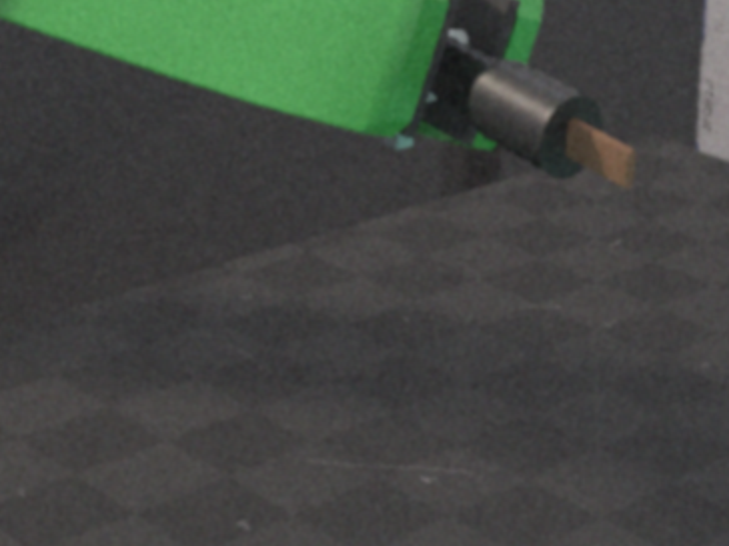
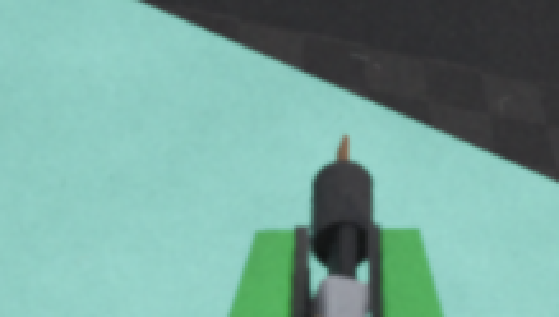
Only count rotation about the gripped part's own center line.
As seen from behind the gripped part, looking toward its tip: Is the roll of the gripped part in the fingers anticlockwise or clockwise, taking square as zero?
clockwise

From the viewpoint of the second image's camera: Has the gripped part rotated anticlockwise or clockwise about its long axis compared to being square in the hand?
clockwise
